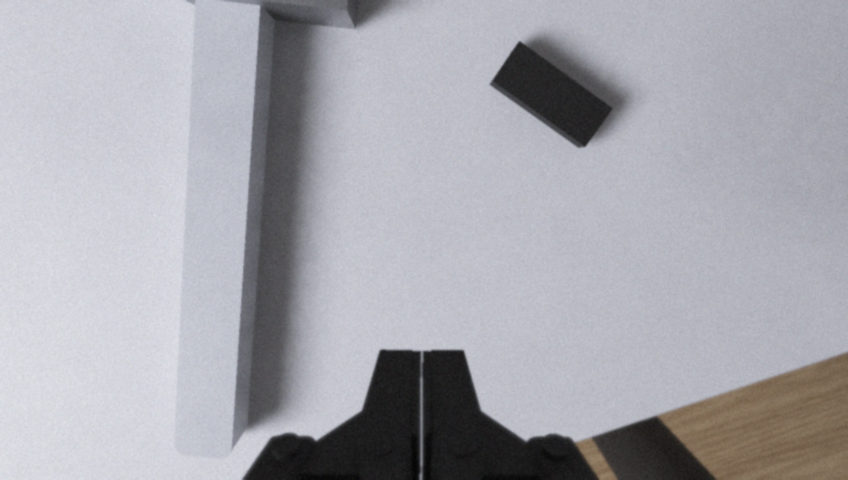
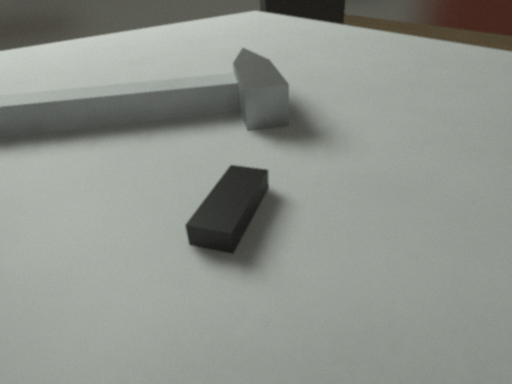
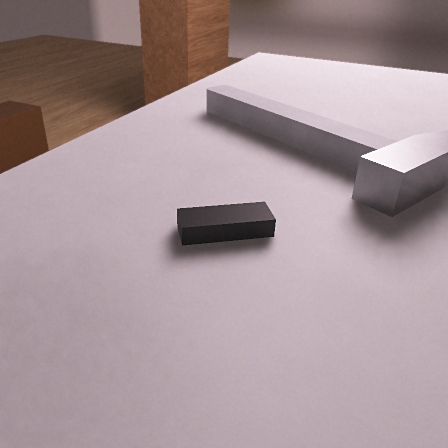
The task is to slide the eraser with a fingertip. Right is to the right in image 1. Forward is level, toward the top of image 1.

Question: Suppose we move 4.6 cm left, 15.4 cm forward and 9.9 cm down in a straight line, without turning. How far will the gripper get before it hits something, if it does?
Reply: All the way
